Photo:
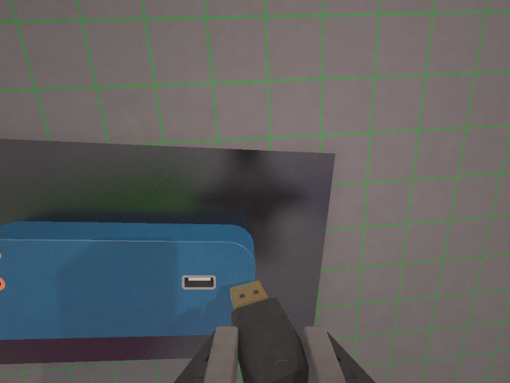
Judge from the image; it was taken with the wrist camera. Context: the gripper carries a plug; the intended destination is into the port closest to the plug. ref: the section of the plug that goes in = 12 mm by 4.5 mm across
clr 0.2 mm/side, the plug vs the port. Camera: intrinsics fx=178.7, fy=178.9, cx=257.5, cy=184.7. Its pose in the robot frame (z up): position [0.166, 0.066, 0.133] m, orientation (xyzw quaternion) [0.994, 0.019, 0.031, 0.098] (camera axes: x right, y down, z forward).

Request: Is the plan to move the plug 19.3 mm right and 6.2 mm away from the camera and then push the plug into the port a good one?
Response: No. That move goes the wrong way. Tilt the plug's tail end 16° left and 5° away from the camera, pivoting on its tip. Twist it 2° clockwise, as seen from its tail end. Shift the plug 19.3 mm left and 6.2 mm away from the camera. Then guide it straight in.
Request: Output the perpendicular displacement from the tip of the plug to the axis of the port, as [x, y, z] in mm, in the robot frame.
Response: [-20.0, -3.0, 0.0]
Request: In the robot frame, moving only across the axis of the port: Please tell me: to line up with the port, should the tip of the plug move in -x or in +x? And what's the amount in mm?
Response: -x, 20.0 mm
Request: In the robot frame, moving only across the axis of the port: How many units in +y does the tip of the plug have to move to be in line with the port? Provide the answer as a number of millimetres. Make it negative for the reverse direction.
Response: -3.0
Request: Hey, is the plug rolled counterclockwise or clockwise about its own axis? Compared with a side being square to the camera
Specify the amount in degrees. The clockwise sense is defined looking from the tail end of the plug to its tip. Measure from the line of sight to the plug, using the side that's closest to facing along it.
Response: Clockwise, 17°
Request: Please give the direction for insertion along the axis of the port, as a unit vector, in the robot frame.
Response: [0.00, 0.00, -1.00]
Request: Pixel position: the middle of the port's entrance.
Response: (199, 282)
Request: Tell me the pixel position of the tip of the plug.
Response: (245, 288)
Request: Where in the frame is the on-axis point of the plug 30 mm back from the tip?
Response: (278, 374)
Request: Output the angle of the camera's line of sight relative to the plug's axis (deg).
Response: 43°
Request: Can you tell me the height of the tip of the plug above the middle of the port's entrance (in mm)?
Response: 7.1 mm
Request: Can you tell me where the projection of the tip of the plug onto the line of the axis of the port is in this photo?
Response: (194, 295)
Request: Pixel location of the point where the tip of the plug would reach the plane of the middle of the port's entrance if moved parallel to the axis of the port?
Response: (245, 276)
